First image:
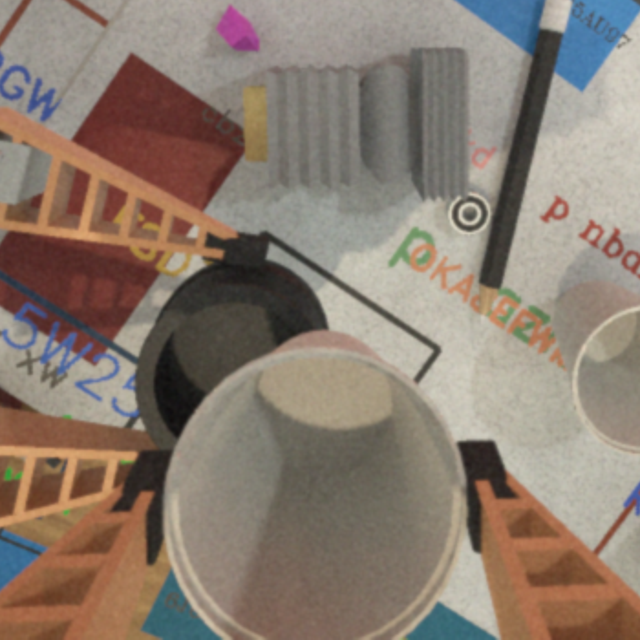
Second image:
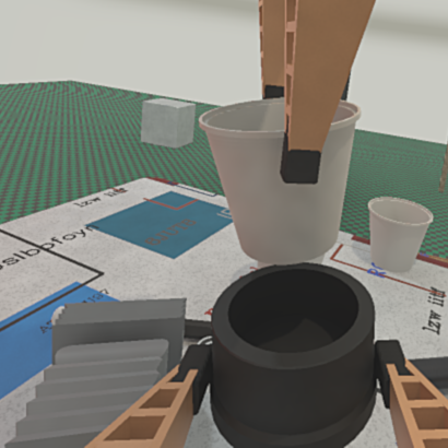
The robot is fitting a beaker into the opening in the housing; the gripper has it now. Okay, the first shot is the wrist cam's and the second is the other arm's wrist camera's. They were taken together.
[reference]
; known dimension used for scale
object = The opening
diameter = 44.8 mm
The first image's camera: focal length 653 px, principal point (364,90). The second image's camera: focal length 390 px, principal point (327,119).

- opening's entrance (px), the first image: (232,380)
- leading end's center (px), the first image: (323,404)
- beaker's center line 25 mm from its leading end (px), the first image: (320,444)
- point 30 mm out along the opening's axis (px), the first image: (217,429)
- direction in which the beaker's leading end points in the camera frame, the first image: [-0.03, 0.10, 0.99]
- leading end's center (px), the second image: (289,236)
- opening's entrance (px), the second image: (294,304)
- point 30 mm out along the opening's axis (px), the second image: (293,222)
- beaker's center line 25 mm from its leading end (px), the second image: (285,178)
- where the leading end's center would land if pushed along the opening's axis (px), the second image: (289,263)
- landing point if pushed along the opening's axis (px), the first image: (323,386)
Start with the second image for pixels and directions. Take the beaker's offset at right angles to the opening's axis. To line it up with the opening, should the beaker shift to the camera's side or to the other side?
the camera's side
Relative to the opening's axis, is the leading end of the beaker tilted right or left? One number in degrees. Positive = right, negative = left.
3
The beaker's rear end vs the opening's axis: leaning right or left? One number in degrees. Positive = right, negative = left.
-3
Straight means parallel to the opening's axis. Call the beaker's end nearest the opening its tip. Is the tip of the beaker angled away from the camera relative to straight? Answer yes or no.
yes
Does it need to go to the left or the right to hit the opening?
right
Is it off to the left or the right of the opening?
left
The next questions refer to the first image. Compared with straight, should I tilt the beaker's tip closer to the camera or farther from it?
Closer to the camera.
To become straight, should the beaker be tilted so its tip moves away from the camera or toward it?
It should be tilted so its tip moves toward the camera.
